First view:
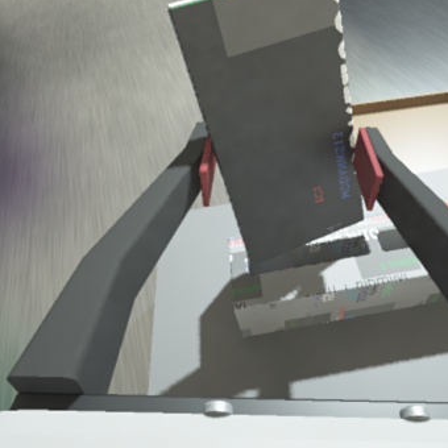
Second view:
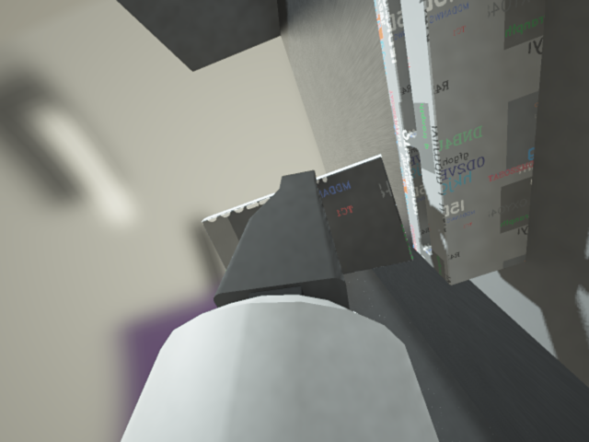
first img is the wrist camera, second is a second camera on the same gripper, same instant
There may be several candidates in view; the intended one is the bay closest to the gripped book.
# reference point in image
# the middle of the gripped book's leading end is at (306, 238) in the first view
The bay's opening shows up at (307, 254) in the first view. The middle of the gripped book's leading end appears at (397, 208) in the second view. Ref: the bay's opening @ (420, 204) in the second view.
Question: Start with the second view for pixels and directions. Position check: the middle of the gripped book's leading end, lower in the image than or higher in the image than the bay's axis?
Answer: Higher

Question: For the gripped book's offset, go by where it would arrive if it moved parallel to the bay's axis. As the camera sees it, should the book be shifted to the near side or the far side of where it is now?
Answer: the near side

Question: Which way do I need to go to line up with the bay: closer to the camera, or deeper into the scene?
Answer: Closer to the camera.

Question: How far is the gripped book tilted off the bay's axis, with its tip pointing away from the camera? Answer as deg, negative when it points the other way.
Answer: -18

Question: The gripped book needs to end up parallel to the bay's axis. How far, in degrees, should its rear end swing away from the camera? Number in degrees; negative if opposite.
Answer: -18

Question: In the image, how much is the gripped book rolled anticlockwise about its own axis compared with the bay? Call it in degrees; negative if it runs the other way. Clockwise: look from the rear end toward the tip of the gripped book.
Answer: 12

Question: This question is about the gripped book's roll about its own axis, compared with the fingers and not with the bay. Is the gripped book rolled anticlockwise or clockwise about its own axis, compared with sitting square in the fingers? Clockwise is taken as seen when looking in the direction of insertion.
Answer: Anticlockwise

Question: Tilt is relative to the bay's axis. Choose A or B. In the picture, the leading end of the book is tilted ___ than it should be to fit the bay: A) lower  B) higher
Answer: A

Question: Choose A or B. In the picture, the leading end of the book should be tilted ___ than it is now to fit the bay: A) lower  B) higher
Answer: B
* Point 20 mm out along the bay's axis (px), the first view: (308, 231)
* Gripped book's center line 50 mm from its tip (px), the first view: (286, 144)
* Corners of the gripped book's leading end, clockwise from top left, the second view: (380, 155), (411, 253), (413, 260), (381, 156)
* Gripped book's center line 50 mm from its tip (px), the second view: (306, 234)
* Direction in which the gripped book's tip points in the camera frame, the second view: [0.88, -0.27, -0.38]
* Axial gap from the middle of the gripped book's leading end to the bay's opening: 9.8 mm
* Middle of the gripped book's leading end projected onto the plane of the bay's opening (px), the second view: (416, 202)
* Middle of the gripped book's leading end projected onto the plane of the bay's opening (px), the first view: (306, 248)

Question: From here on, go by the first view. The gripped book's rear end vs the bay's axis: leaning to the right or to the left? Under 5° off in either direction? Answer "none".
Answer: Left

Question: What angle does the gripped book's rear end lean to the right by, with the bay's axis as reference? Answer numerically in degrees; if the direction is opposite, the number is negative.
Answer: -10
